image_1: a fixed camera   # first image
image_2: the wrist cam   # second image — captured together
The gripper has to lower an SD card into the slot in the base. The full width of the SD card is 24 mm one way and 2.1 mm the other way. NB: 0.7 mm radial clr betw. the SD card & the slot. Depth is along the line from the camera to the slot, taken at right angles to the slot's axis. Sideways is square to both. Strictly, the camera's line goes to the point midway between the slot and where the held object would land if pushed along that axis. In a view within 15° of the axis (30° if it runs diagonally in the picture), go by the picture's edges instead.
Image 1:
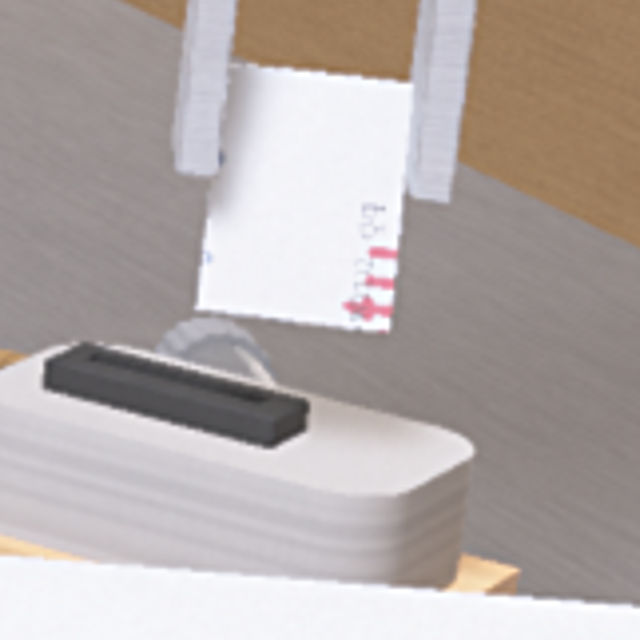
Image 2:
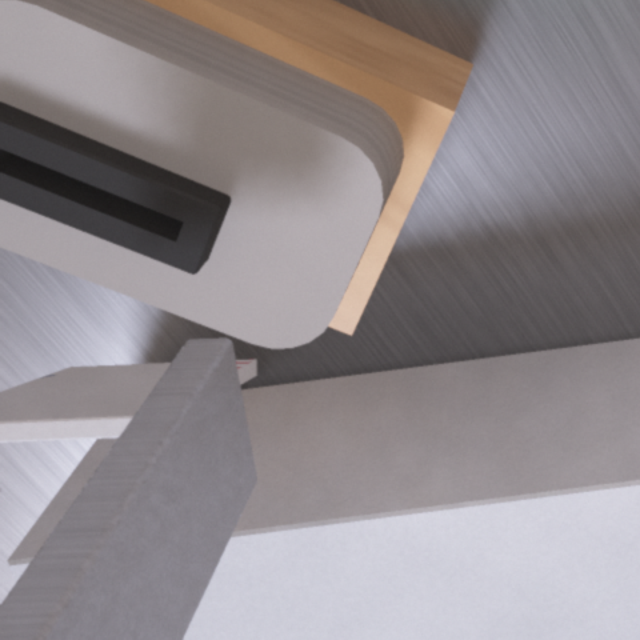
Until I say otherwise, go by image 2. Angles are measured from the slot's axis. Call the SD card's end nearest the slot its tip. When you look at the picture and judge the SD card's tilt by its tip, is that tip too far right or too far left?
The tip is too far right.
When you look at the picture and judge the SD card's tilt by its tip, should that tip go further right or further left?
The tip should go further left.
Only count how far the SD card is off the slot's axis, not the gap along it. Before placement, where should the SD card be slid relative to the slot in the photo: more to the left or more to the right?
It should be slid more to the left.
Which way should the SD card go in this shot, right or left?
It should go left.
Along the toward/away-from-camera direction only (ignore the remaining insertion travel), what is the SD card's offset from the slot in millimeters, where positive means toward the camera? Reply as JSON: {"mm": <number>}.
{"mm": -4.3}
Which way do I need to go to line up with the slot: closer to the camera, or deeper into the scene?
Closer to the camera.
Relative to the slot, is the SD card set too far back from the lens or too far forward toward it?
Too far back from the lens, 4.3 mm.
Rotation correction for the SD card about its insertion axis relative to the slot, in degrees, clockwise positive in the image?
+28
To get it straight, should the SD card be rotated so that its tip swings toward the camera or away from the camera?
Toward the camera
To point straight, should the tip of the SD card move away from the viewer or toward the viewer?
toward
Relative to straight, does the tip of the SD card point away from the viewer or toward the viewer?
away
